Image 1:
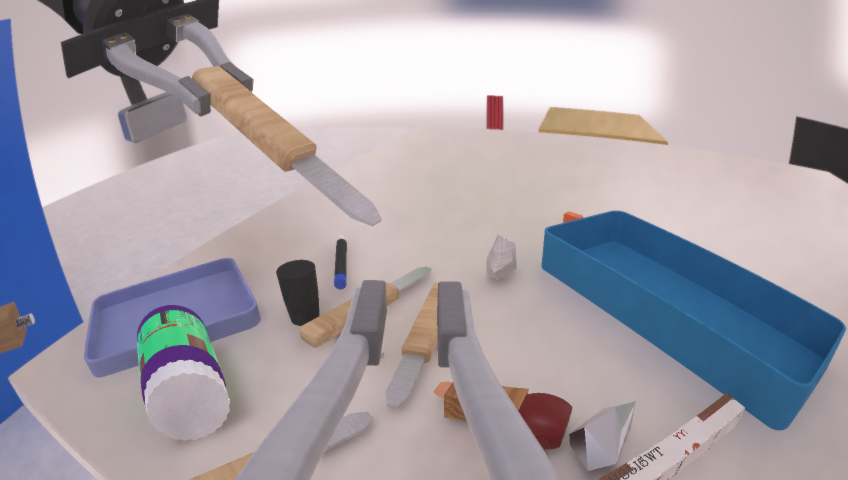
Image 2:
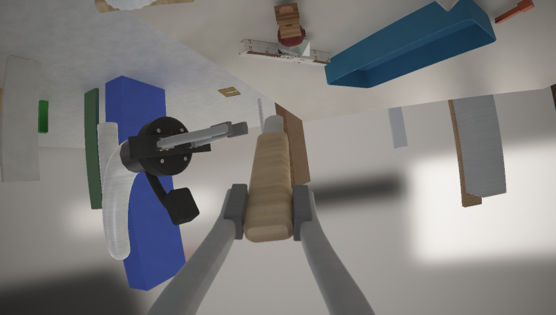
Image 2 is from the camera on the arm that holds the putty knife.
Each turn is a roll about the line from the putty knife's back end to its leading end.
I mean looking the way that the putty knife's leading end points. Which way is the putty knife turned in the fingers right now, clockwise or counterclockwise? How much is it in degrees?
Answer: Counterclockwise, 10°
